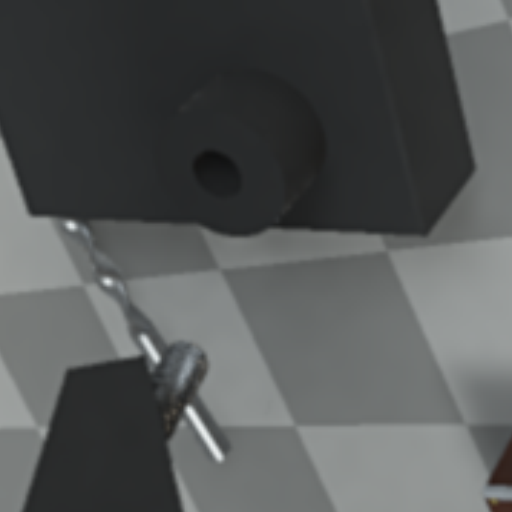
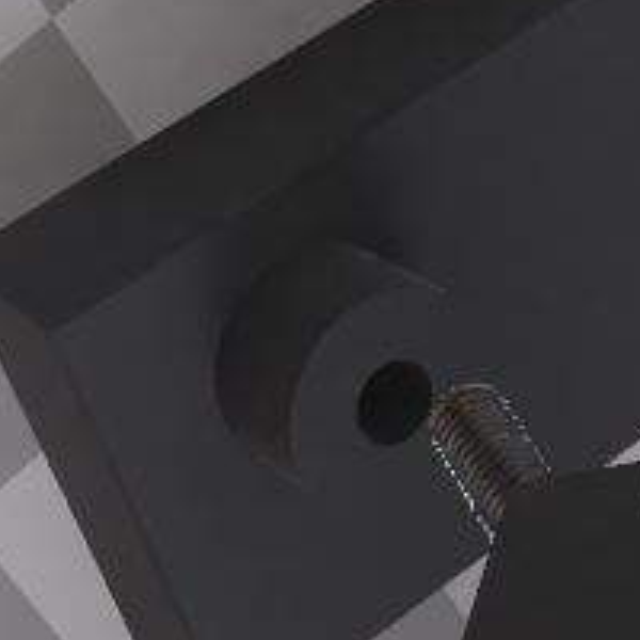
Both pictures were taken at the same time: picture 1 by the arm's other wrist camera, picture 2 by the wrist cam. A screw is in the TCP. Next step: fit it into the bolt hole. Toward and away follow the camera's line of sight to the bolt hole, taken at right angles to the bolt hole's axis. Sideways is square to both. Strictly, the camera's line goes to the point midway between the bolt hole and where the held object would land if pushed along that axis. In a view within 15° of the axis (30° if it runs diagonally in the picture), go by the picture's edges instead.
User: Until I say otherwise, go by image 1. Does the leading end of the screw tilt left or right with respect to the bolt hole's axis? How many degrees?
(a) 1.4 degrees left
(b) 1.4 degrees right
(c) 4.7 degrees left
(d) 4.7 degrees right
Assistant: c
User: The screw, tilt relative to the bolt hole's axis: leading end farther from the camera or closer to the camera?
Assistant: Farther
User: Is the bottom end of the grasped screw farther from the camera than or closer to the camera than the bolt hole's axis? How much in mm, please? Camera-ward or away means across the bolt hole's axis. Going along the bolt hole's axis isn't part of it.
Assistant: Farther, 4.6 mm
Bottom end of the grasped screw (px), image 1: [186, 361]
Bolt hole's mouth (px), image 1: [217, 174]
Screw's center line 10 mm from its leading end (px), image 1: [164, 399]
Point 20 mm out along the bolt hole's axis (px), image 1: [141, 249]
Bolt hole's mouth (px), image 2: [394, 402]
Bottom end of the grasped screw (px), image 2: [465, 415]
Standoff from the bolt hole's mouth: 24.6 mm
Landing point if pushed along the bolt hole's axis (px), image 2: [291, 309]
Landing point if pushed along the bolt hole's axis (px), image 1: [275, 258]
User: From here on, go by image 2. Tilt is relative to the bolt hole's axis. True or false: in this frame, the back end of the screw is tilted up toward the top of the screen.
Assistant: False
